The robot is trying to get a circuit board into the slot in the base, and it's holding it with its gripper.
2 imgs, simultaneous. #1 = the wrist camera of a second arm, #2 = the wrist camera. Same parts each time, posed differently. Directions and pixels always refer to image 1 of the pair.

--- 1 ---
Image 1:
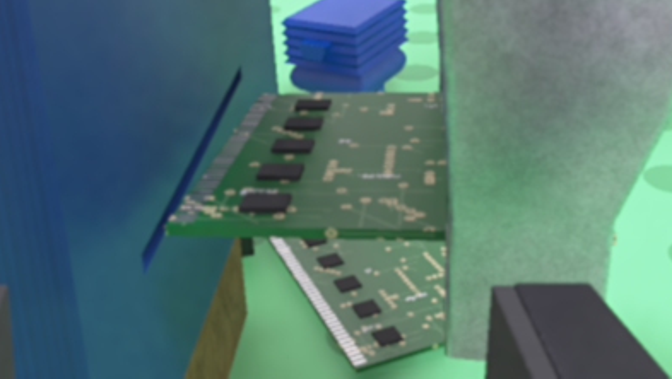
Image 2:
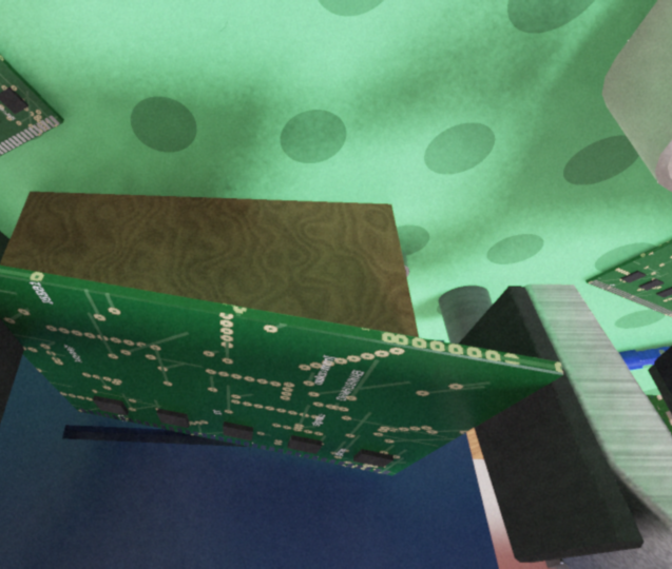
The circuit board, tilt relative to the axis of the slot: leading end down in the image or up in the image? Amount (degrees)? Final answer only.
0°
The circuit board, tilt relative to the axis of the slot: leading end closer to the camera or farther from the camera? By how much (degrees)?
0°
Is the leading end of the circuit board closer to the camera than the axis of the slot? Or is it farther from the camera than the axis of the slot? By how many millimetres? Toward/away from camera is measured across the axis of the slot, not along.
Closer, 3.3 mm
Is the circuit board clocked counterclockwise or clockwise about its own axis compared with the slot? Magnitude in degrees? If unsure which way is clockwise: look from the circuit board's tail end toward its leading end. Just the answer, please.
Clockwise, 9°
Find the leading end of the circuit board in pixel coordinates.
(222, 149)
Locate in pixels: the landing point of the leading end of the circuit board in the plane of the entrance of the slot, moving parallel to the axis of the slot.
(197, 149)

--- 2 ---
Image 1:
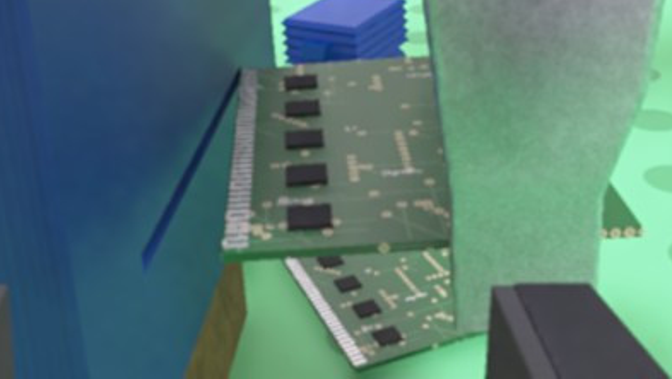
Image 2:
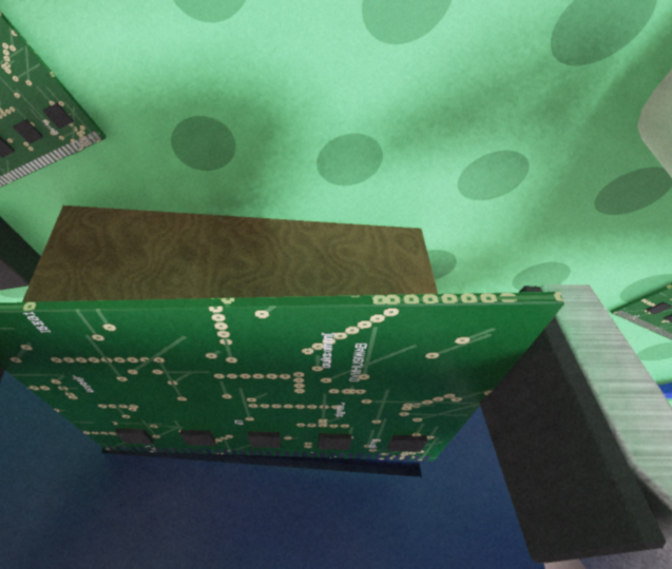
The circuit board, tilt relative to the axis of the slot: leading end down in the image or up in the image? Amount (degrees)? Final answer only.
Down, 4°
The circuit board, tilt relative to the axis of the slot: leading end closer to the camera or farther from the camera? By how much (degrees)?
Closer, 8°
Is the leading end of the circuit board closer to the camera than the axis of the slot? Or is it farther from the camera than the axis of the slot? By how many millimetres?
Farther, 0.1 mm
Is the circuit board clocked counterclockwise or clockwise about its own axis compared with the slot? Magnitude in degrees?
0°
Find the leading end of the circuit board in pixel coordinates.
(233, 146)
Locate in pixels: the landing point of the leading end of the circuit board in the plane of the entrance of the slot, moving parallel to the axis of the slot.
(202, 146)

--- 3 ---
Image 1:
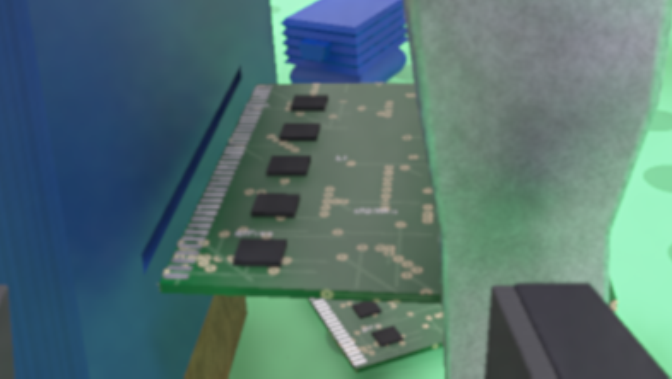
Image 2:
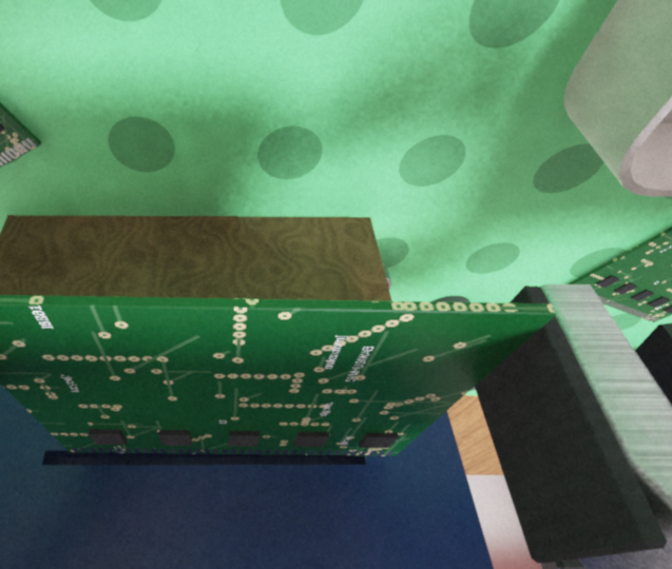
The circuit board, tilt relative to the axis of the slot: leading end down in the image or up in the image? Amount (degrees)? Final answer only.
0°
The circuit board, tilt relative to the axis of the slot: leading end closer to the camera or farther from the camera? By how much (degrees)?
0°
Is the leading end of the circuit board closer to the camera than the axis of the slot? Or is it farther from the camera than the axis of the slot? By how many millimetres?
Closer, 6.0 mm
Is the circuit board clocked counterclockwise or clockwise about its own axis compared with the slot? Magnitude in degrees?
Clockwise, 1°
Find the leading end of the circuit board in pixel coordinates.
(217, 166)
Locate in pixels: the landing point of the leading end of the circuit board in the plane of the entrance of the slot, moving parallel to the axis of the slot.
(193, 166)
